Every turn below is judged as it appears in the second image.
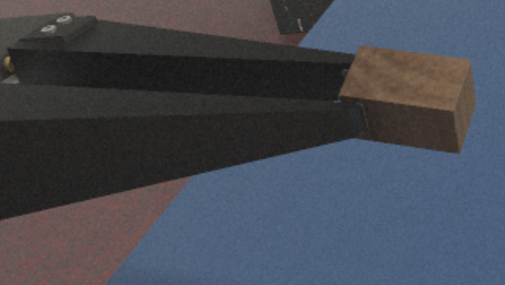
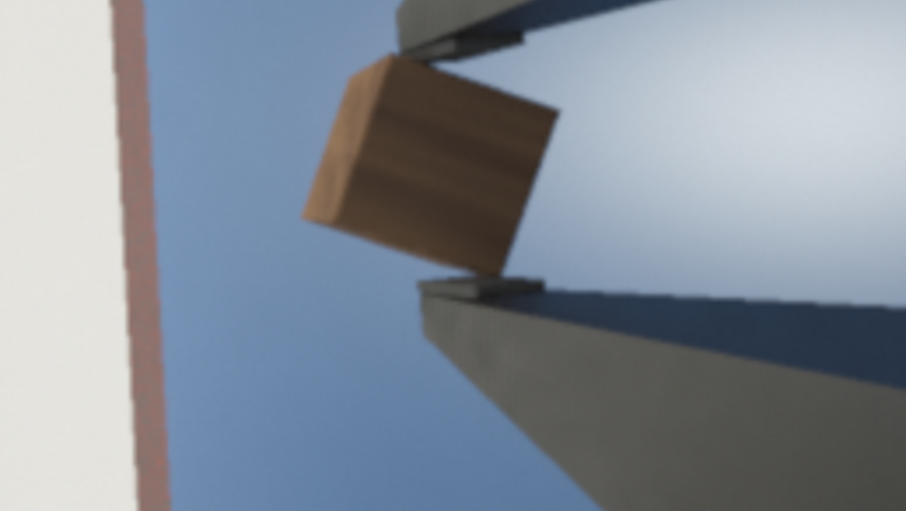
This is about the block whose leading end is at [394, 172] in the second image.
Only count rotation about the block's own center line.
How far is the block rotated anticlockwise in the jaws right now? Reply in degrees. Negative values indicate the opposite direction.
-24
